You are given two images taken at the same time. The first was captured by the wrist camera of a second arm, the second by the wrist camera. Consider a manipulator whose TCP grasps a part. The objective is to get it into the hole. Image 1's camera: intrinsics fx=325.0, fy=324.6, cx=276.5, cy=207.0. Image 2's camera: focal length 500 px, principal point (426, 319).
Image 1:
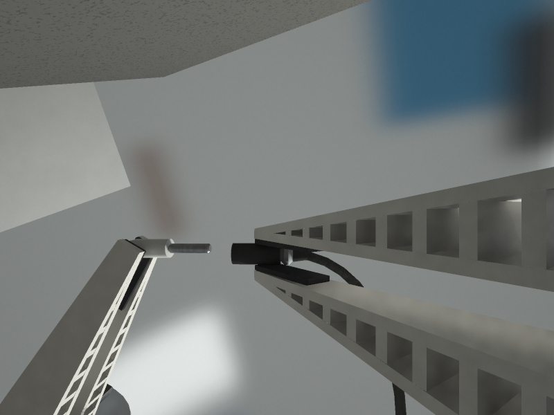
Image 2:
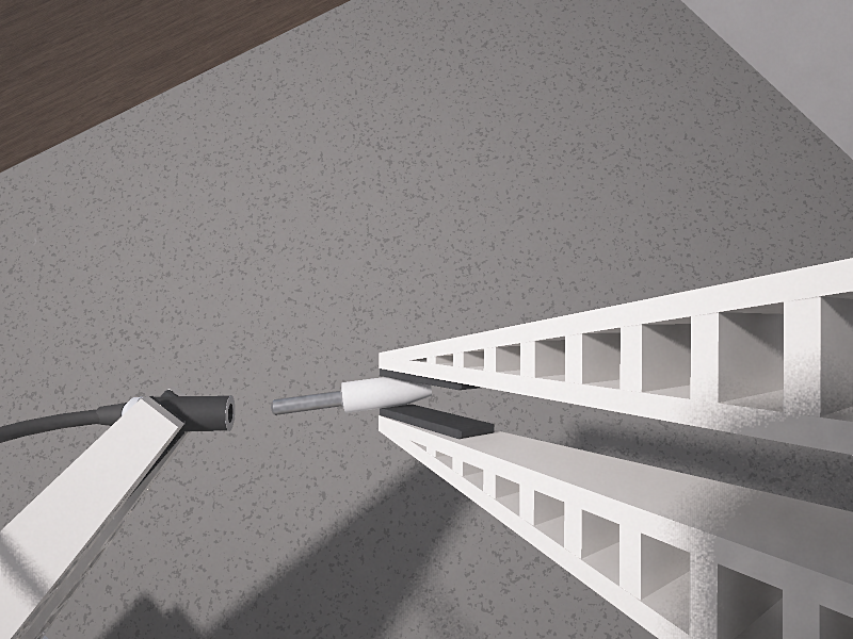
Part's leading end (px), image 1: (210, 248)
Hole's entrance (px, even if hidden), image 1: (233, 253)
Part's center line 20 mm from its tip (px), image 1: (165, 248)
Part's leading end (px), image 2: (272, 407)
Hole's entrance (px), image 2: (230, 413)
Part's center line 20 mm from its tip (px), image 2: (351, 396)
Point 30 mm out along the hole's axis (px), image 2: (353, 410)
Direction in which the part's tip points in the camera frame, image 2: [-0.99, 0.12, -0.10]
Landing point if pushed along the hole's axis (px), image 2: (232, 408)
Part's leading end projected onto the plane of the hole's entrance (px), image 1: (233, 248)
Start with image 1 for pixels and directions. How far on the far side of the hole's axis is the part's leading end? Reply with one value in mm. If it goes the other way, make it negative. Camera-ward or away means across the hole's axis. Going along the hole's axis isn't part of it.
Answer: 0.6
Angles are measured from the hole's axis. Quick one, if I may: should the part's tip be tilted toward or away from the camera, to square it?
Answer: Away
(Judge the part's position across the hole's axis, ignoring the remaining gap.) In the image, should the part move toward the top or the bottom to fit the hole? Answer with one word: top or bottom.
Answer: bottom
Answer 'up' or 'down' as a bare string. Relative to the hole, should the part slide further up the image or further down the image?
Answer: down
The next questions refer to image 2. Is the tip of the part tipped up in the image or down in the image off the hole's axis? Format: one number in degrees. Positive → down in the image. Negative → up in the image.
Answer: 7
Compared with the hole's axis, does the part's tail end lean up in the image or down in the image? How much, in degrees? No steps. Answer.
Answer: 7° up
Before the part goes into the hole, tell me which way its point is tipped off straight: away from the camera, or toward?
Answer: Away
